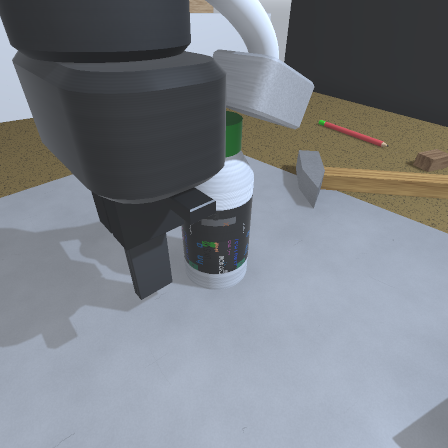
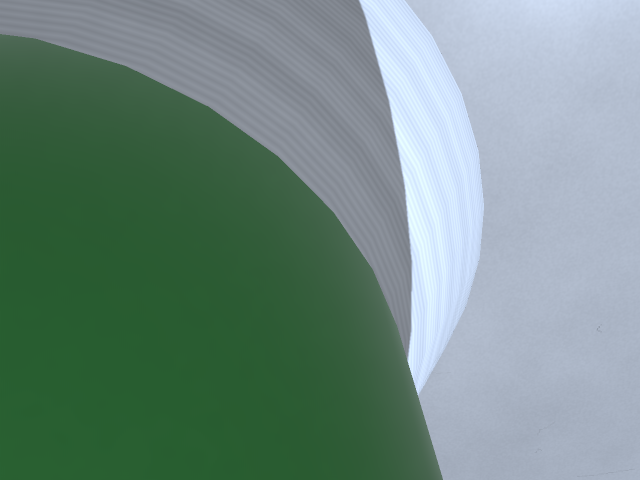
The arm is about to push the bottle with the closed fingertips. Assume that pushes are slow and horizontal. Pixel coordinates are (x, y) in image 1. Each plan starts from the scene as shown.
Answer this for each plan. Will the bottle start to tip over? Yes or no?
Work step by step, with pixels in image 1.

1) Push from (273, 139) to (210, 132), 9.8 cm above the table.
Center of mass: (215, 213)
The push is 9.8 cm up, and the edge of the base is 2.2 cm past the center of mass.
Tipping takes table friction over about 0.2, and most tables have more.
Answer: Yes

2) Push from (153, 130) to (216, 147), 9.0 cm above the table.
Center of mass: (215, 213)
The push is 9.0 cm up, and the edge of the base is 2.2 cm past the center of mass.
Tipping takes table friction over about 0.2, and most tables have more.
Answer: Yes
